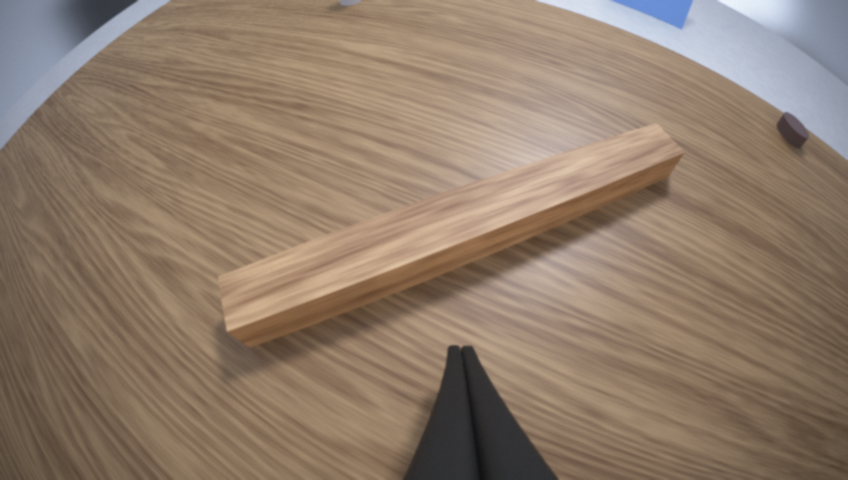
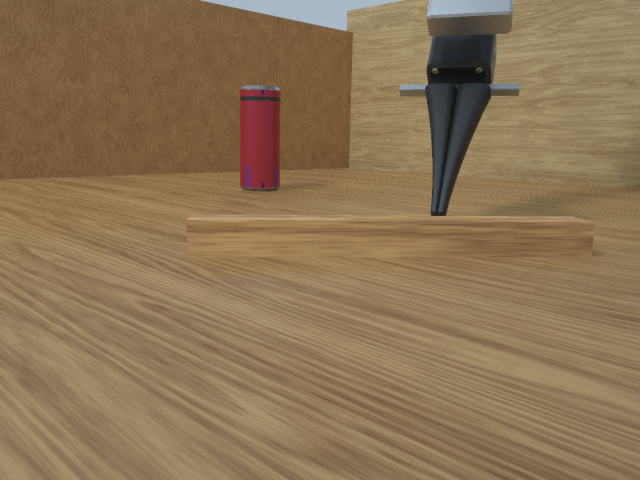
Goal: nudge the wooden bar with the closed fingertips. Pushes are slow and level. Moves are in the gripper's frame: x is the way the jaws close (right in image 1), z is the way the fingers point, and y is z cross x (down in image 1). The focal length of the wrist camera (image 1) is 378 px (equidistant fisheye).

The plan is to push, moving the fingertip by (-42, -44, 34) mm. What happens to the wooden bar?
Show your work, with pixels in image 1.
The push goes from (459, 359) to (363, 229).
In image 1, it goes mostly up.
The center of mass is at (495, 213). Projected to the push's height, it's at (496, 208).
The push's line passes left of the center of mass.
Pushing up, left of the center of mass, turns it clockwise.
Answer: It slides, and turns clockwise by about 15° (seen from above).
